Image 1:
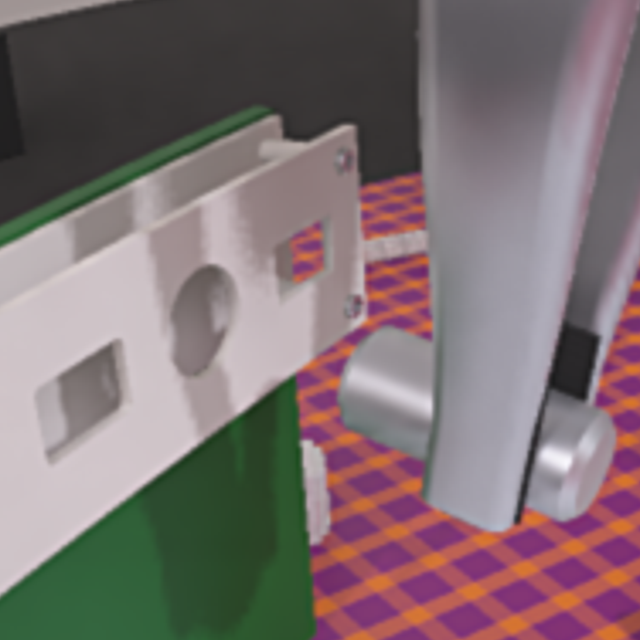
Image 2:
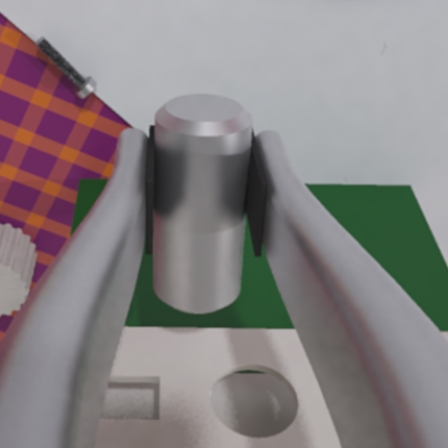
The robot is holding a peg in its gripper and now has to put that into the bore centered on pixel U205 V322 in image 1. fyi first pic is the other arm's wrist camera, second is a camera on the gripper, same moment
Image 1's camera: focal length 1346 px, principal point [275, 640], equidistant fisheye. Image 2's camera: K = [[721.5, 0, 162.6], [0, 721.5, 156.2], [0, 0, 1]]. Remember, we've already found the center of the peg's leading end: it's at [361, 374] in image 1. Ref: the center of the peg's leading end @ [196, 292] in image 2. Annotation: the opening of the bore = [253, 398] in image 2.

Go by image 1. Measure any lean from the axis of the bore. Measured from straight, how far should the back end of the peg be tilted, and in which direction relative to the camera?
5°, toward the camera
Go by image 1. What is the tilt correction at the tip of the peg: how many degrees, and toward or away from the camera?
5° away from the camera
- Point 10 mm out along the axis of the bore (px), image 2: [257, 369]
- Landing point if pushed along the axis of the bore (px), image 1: [257, 350]
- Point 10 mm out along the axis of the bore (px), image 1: [254, 332]
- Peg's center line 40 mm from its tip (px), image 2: [203, 125]
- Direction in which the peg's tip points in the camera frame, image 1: [-0.82, -0.42, 0.38]
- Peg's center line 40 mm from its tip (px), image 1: [574, 462]
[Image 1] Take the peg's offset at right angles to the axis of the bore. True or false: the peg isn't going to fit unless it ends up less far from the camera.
True
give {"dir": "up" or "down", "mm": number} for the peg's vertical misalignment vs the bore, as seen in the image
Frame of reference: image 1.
{"dir": "down", "mm": 2.9}
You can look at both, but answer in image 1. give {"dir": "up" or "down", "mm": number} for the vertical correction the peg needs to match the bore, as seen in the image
{"dir": "up", "mm": 2.9}
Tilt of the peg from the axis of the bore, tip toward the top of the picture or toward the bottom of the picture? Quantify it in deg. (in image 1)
Up, 8°
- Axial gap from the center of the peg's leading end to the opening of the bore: 21.7 mm
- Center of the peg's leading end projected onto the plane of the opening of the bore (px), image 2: [192, 357]
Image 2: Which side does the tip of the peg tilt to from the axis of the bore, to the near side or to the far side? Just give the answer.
Near side
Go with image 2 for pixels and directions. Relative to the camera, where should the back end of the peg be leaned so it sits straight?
Toward the camera
